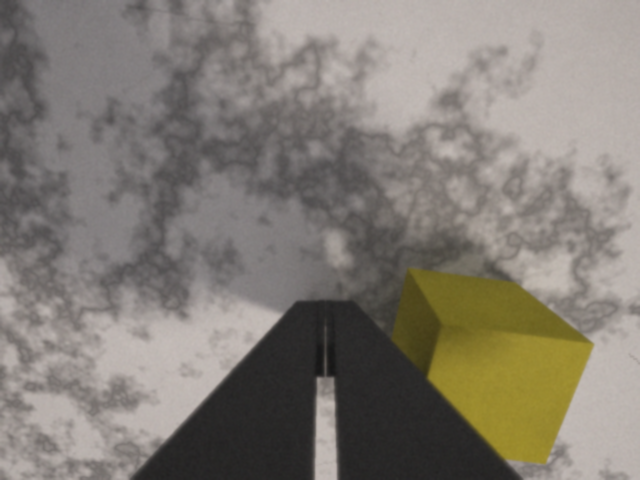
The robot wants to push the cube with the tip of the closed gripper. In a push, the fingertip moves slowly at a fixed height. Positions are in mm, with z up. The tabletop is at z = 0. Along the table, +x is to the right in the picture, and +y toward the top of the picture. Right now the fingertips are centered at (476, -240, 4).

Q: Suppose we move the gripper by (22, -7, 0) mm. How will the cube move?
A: It slides, and turns counterclockwise by about 10° (seen from above).

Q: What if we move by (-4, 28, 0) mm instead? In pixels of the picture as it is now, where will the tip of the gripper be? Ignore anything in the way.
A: (309, 205)

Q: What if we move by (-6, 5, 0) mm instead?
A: (301, 296)

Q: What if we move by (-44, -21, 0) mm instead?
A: (162, 383)
